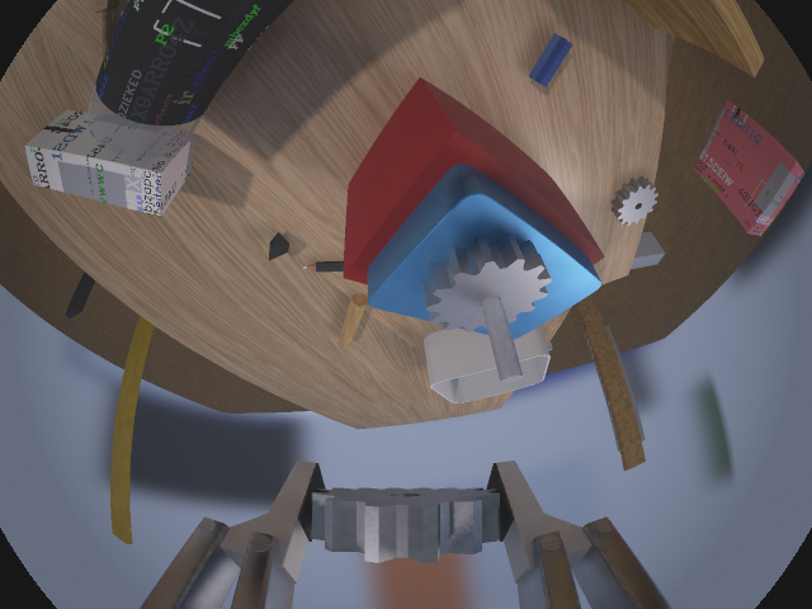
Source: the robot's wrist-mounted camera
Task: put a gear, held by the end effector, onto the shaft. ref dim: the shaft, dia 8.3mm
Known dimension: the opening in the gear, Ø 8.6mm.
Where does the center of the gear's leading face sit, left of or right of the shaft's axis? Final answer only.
left
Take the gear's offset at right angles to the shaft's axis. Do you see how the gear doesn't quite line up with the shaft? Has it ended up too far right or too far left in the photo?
It's ended up too far left.
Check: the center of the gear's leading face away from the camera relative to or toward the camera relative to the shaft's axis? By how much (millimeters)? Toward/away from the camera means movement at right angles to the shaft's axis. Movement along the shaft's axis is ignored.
toward, 16 mm
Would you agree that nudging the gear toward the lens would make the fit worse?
Yes
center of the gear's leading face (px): (406, 494)
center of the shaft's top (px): (511, 379)
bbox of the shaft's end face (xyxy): [500, 375, 523, 383]
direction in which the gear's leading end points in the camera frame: [0.00, -0.85, 0.53]
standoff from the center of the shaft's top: 32 mm
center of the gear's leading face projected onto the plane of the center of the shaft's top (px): (395, 388)
